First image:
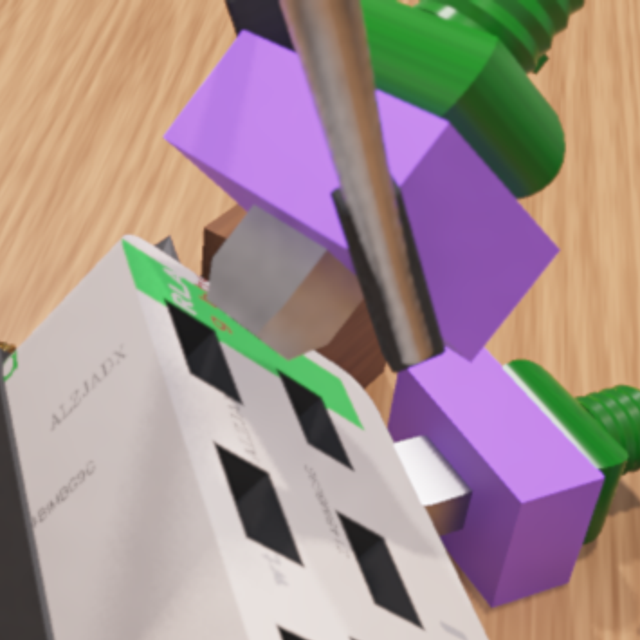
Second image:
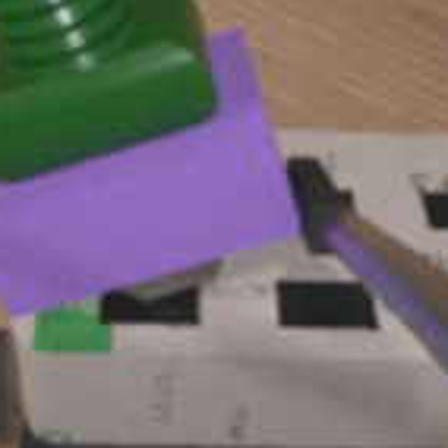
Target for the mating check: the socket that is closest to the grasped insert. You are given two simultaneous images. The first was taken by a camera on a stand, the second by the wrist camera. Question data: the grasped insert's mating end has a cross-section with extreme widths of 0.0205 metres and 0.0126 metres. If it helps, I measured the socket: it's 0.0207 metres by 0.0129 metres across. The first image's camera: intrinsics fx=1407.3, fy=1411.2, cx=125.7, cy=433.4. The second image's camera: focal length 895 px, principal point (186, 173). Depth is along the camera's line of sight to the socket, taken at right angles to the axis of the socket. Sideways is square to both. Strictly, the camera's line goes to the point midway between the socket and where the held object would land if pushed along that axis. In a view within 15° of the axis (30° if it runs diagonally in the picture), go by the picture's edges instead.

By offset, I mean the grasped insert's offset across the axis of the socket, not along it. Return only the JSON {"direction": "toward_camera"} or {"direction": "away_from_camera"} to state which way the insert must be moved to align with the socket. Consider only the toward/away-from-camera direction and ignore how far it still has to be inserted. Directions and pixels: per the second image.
{"direction": "away_from_camera"}
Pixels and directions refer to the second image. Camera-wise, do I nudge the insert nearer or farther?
farther
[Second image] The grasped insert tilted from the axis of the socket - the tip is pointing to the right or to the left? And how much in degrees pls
Right, 20 degrees
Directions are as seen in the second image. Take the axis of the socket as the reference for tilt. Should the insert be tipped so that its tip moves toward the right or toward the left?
Its tip should move toward the left.
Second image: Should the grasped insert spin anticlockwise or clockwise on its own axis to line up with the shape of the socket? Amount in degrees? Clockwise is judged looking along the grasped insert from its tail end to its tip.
Clockwise, 6 degrees
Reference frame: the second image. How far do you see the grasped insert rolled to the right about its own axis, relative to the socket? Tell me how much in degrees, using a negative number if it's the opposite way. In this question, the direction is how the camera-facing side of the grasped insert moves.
6
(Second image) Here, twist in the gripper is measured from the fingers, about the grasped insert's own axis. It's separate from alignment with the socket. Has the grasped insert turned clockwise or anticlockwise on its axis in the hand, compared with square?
Anticlockwise
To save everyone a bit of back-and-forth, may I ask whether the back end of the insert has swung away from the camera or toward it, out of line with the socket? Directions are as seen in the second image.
Away
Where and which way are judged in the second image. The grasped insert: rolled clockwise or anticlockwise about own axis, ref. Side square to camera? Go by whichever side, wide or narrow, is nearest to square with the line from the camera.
Clockwise
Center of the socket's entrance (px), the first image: (202, 350)
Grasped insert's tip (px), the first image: (246, 329)
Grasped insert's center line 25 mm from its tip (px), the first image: (342, 204)
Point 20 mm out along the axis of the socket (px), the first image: (286, 269)
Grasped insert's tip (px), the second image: (178, 273)
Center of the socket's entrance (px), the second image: (150, 300)
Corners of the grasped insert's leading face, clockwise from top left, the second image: (143, 268), (211, 248), (216, 279), (145, 300)
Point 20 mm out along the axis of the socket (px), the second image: (151, 233)
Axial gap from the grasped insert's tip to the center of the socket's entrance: 9.7 mm
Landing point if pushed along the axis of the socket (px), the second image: (177, 304)
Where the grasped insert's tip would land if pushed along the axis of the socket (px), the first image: (206, 369)
